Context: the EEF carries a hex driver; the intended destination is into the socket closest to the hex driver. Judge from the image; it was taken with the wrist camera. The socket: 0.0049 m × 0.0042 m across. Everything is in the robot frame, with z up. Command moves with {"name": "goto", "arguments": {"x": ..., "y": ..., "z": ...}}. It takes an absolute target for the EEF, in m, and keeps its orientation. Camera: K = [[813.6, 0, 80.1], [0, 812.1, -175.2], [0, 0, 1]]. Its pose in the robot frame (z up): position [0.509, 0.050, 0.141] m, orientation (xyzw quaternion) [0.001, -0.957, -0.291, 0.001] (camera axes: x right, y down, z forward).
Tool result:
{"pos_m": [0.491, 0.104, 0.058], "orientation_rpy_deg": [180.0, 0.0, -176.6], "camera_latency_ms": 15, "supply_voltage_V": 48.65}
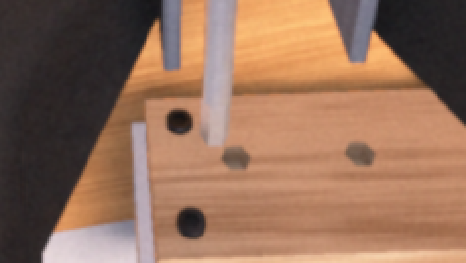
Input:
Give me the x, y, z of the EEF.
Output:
[0.491, 0.104, 0.058]
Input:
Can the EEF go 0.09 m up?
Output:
{"name": "goto", "arguments": {"x": 0.491, "y": 0.104, "z": 0.148}}
